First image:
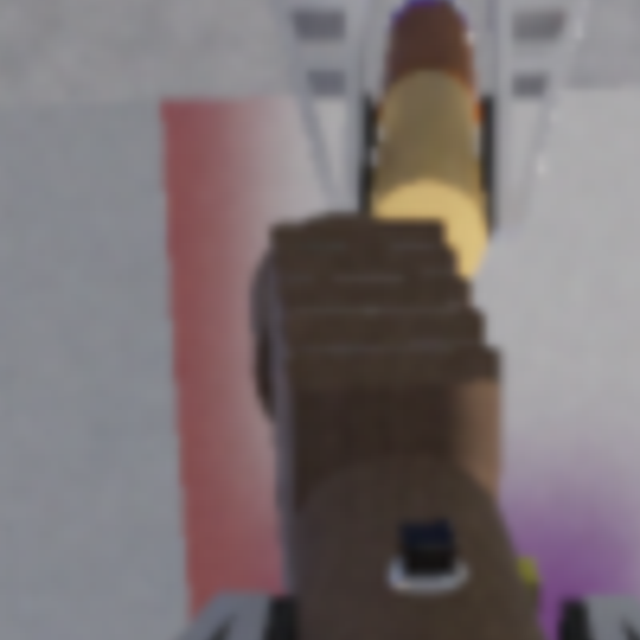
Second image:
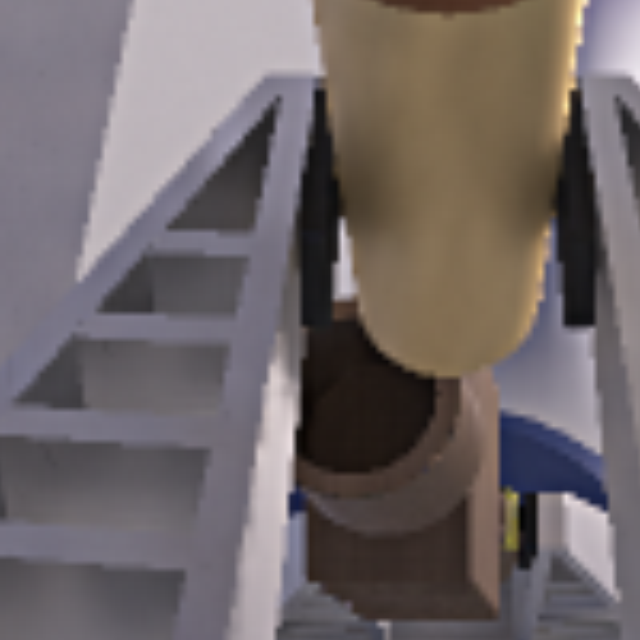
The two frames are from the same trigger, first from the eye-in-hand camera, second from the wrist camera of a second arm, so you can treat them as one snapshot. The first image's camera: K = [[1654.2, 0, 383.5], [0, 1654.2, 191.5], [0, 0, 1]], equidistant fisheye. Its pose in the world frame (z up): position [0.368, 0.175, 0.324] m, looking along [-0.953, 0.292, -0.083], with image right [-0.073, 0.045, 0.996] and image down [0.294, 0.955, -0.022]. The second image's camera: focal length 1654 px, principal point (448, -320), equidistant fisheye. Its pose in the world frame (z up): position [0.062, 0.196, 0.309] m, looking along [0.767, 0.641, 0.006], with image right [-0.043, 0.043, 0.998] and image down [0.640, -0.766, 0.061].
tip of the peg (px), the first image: (426, 239)
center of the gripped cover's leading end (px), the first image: (343, 298)
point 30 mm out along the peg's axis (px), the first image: (424, 335)
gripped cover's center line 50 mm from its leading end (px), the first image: (394, 532)
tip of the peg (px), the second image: (447, 290)
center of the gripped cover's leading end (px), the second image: (353, 394)
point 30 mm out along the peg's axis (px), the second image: (447, 392)
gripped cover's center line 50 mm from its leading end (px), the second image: (430, 501)
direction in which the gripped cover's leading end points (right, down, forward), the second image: [-0.13, -0.64, -0.76]
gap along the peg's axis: 24.6 mm
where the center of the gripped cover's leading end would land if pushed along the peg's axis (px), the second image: (336, 311)
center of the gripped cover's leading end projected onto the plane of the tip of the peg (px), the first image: (354, 224)

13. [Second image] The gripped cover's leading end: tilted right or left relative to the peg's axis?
left

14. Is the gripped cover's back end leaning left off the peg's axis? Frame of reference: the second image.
no

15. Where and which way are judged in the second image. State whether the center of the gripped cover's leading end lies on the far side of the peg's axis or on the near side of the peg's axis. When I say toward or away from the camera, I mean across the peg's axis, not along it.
near side

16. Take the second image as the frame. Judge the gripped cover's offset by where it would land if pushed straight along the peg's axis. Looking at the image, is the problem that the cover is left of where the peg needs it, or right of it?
It's left of it.

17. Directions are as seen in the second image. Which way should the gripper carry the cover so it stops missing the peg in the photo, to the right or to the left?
It should carry it to the right.

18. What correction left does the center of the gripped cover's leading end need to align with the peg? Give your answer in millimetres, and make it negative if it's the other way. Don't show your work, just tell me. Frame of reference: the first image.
-8.6
